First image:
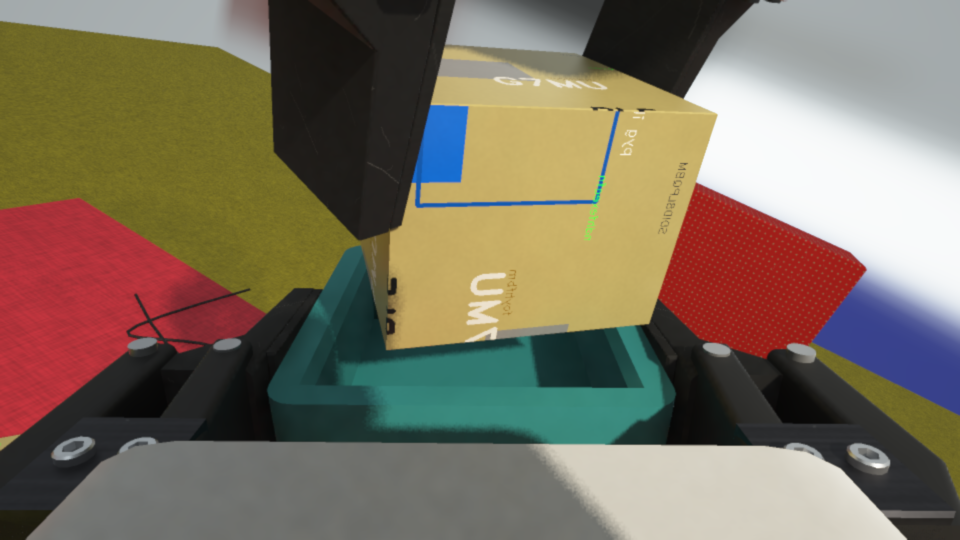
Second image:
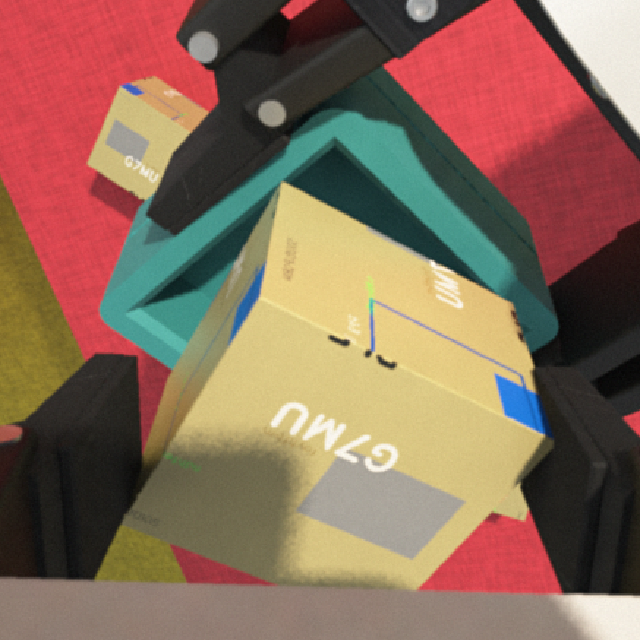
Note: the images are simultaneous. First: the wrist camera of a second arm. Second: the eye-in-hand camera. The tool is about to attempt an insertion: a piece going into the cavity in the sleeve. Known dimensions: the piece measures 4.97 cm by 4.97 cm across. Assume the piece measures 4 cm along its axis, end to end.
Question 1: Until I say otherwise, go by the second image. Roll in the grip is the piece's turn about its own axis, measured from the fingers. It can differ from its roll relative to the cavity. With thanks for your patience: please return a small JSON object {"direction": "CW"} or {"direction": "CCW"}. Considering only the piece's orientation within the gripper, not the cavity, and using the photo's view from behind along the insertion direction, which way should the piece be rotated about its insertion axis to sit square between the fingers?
{"direction": "CCW"}

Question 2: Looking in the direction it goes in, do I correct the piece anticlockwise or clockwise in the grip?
anticlockwise

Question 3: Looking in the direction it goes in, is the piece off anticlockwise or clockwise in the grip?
clockwise

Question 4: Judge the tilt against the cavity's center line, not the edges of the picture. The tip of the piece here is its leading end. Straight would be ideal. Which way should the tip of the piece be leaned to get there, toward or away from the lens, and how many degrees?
Toward the lens, 8°

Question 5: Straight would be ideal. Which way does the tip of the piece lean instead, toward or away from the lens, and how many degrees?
Away from the lens, 8°

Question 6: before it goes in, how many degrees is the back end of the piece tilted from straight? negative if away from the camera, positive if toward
+8°

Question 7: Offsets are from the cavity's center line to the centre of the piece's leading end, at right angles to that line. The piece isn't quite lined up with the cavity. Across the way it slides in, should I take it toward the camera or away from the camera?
away

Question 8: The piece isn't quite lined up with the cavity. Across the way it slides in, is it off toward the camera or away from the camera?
toward

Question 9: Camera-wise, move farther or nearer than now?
Farther

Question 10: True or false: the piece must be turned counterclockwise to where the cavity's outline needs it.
False

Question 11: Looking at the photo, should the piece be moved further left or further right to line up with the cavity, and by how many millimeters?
Further left, 1 mm

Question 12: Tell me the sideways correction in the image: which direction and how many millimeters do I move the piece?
Left, 1 mm

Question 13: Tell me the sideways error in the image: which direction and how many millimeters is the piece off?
Right, 1 mm
